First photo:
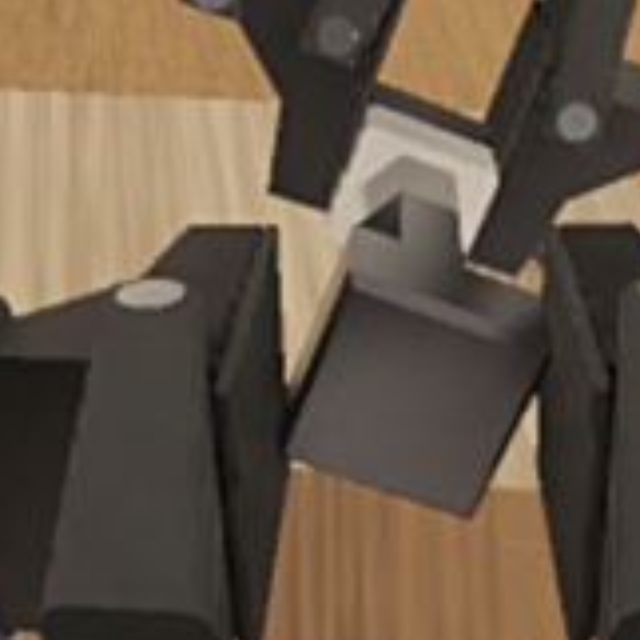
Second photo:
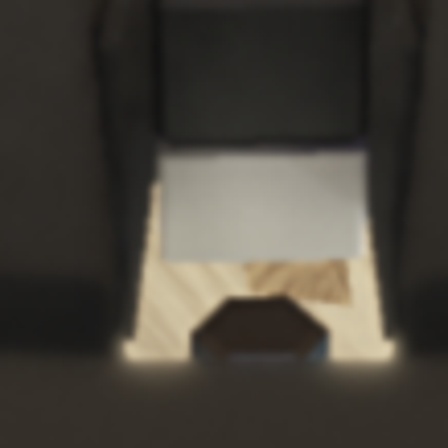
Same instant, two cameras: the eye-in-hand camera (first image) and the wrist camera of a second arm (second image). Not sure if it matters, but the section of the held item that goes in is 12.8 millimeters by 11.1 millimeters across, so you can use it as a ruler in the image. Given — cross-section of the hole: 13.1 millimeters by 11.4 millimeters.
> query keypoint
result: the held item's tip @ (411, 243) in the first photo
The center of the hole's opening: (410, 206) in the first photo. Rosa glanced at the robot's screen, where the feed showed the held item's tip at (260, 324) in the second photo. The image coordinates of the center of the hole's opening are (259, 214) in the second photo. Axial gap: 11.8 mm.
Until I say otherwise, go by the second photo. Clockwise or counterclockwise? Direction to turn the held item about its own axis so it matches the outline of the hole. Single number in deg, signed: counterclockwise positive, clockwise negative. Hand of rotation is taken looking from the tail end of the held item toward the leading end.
0
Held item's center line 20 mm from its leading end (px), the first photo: (411, 322)
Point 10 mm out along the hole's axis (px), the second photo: (259, 308)
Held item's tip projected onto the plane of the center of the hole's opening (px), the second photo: (259, 215)
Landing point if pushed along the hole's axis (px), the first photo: (410, 206)
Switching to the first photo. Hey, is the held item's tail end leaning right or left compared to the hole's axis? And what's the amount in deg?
0°
